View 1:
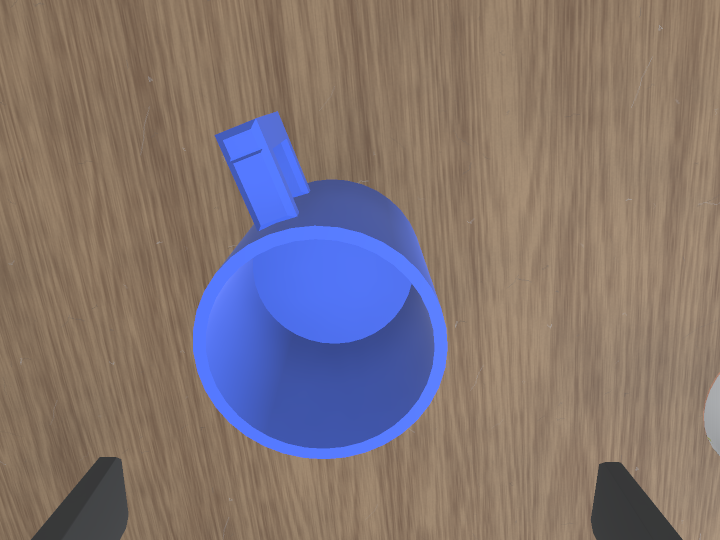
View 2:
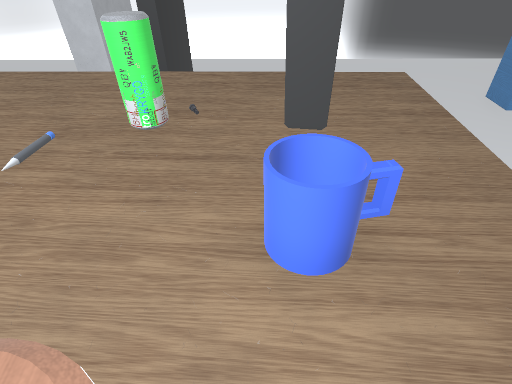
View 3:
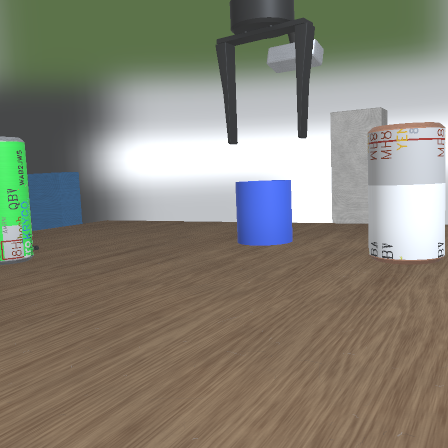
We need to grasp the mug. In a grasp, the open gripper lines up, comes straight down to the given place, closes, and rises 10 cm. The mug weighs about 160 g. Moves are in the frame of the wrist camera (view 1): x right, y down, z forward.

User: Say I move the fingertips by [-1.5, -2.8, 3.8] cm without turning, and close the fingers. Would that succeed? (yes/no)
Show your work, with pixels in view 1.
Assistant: Open fingertips: [124, 327] and [478, 330]
Their height above the table: 7.8 cm
Way in: clear.
Between the pads: nothing. They close 0.2 cm short of it.
Answer: no
